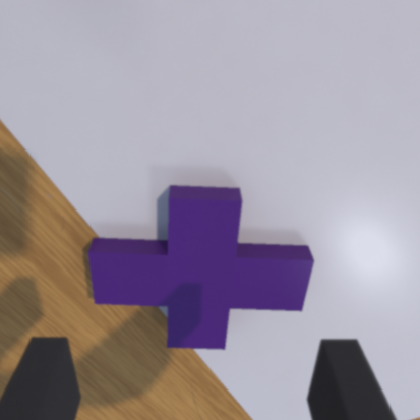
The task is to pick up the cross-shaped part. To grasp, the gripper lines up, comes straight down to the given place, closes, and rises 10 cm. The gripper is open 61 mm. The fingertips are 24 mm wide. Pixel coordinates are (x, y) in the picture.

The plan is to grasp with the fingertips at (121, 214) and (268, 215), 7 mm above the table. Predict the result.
It's held firmly, and lifts cleanly.
